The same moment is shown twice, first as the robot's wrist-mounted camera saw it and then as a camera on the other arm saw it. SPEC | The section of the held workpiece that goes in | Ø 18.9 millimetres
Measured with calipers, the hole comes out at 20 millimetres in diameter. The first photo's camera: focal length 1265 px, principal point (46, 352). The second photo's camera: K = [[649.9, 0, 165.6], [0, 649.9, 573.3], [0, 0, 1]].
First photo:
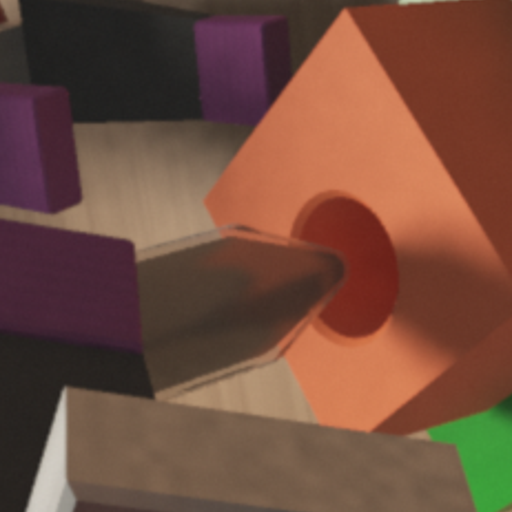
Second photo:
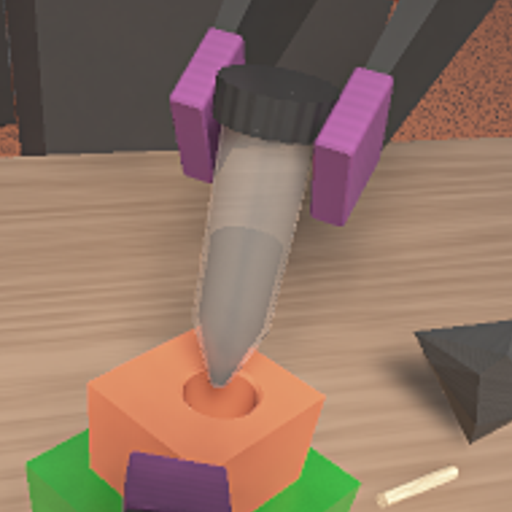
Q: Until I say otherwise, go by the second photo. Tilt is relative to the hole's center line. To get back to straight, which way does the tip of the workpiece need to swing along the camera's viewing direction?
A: Away from the camera
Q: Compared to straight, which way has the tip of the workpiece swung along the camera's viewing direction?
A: Toward the camera
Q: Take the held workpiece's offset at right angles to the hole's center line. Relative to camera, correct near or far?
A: Near
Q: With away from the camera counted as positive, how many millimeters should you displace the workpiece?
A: -1 mm
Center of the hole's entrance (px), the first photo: (340, 269)
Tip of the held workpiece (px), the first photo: (337, 266)
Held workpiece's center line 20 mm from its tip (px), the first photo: (228, 301)
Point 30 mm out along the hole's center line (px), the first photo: (161, 307)
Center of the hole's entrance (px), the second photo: (220, 390)
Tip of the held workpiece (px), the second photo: (218, 383)
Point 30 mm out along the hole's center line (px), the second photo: (239, 282)
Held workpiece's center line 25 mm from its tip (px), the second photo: (237, 290)
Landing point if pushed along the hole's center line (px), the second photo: (217, 387)
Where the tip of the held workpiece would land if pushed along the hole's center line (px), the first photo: (345, 264)
